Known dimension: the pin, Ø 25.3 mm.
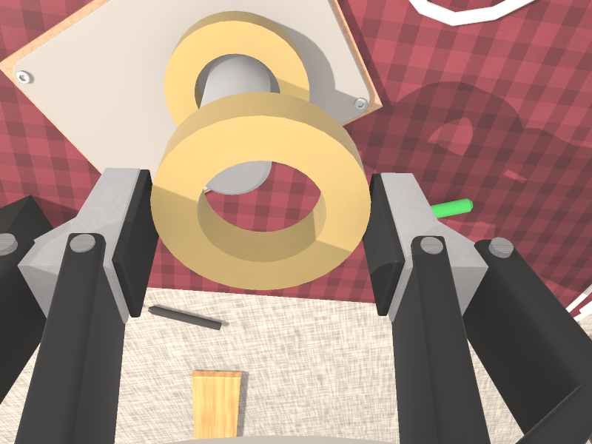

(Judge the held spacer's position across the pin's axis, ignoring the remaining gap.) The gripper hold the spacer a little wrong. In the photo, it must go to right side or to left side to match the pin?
Left side

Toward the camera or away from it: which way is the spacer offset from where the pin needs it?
Toward

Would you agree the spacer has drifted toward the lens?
Yes
